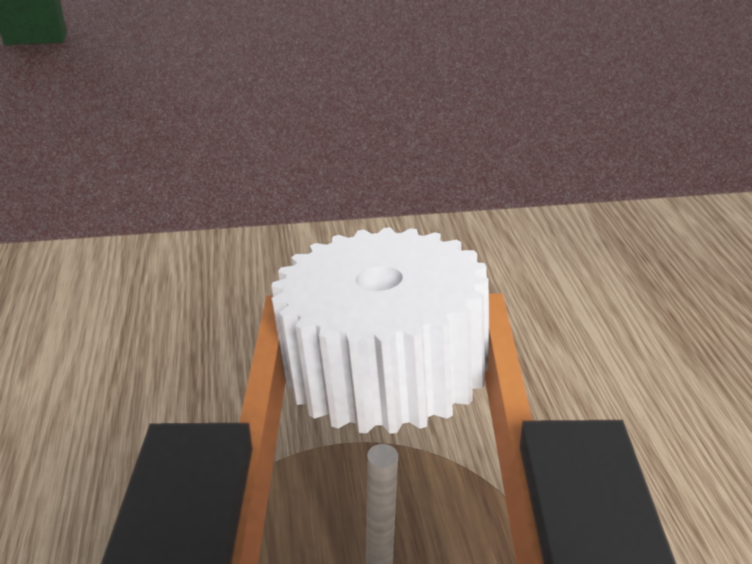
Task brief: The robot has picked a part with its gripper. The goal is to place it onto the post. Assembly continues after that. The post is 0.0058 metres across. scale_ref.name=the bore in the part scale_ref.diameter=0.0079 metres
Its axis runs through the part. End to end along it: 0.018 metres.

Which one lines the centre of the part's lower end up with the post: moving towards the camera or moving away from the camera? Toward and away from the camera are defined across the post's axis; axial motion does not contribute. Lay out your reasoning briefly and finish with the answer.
Bottom at (386, 364), post at (382, 455)
Gap along the axis ≈ 20.0 mm
Pushed straight on, it lands at (383, 443)
Its miss has a component of 12.4 px away from the camera
Scale that way ≈ 3.98 px/mm
Offset = 12.4 / 3.98 = 3.1 mm
Answer: towards
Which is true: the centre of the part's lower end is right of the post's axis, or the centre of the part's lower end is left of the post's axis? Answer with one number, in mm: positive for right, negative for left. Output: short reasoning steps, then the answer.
Bottom at (386, 364), post at (382, 455)
Gap along the axis ≈ 20.0 mm
Pushed straight on, it lands at (383, 443)
Its miss has a component of 0.8 px right
Scale that way ≈ 5.27 px/mm
Offset = 0.8 / 5.27 = 0.2 mm
Answer: 0.2
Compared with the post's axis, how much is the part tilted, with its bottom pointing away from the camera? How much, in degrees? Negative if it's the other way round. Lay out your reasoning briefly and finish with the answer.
Bottom at (386, 364)
10 mm back along its center line: (382, 318)
If it were straight, that would be at (388, 320)
The difference has a component of 3.0 px away from the camera
At about 3.69 px/mm, that's 3.0 / 3.69 = 0.8 mm
Its upper end leans asin(0.8 / 10) = 5° that way, so its bottom points towards the camera
Answer: -5
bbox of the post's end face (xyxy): [367, 443, 398, 467]
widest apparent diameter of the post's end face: 31 px
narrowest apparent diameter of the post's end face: 23 px
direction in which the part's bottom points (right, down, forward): [0.08, 0.85, 0.52]
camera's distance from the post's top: 15.7 cm
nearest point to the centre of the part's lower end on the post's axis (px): (385, 376)
